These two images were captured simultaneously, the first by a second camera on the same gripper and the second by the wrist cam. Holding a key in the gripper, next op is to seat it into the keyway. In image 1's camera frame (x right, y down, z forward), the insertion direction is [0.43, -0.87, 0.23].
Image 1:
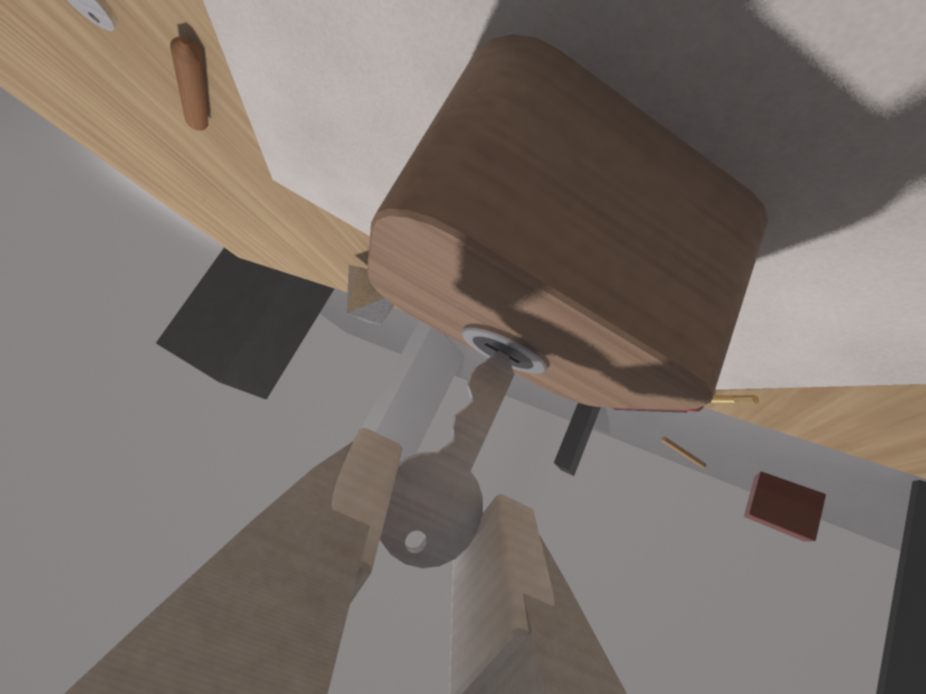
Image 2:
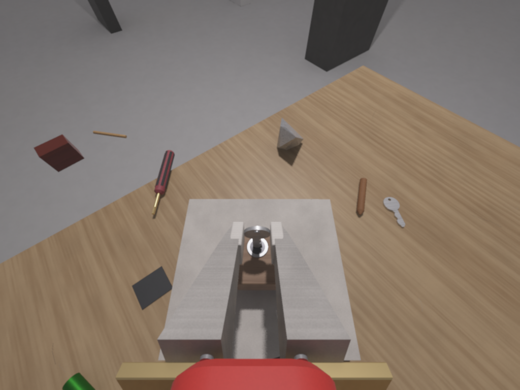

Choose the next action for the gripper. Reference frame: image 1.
It's lined up and straight, so push it straight in.
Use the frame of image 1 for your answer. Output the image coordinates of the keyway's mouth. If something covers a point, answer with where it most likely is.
(502, 353)
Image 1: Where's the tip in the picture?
(502, 353)
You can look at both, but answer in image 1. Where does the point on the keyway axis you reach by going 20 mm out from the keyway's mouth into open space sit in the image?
(462, 438)
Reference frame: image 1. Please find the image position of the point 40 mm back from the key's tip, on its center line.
(416, 535)
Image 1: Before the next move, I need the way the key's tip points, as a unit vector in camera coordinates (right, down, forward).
[0.43, -0.87, 0.23]
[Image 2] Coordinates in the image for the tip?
(257, 246)
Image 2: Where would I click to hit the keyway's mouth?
(257, 246)
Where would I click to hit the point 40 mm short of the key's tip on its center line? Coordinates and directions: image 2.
(257, 230)
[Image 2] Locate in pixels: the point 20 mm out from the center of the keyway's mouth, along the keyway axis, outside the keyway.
(257, 239)
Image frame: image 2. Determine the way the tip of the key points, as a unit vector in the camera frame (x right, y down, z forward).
[0.00, 0.52, 0.85]
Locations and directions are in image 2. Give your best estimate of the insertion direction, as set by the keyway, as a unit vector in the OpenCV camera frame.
[0.00, 0.52, 0.85]
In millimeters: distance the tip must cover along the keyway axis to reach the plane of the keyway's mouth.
0.2 mm
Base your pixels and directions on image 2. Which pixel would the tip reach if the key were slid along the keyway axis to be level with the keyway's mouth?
(257, 246)
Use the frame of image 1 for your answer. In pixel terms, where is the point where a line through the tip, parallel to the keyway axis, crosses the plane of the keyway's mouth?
(502, 353)
